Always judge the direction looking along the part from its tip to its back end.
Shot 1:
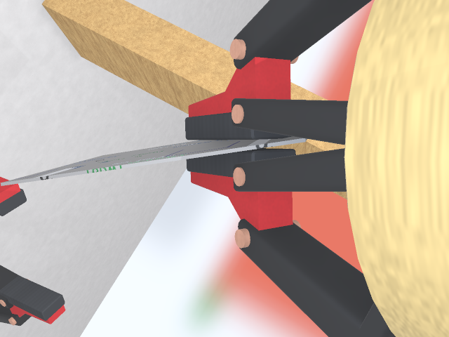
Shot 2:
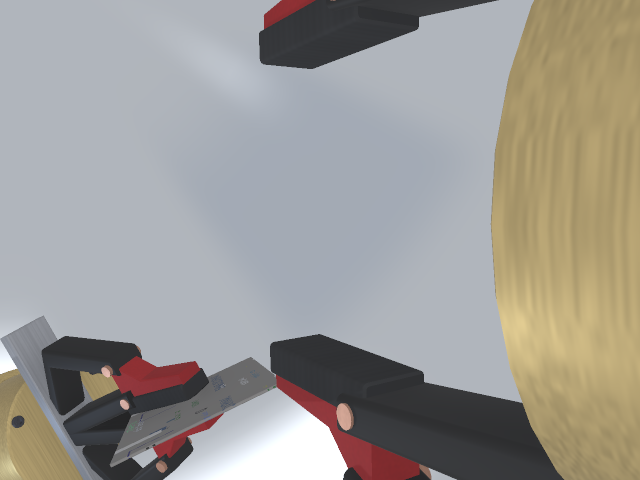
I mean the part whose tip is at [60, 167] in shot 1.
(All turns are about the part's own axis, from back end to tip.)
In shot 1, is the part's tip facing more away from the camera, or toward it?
away
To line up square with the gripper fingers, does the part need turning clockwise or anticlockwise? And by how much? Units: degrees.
5° anticlockwise
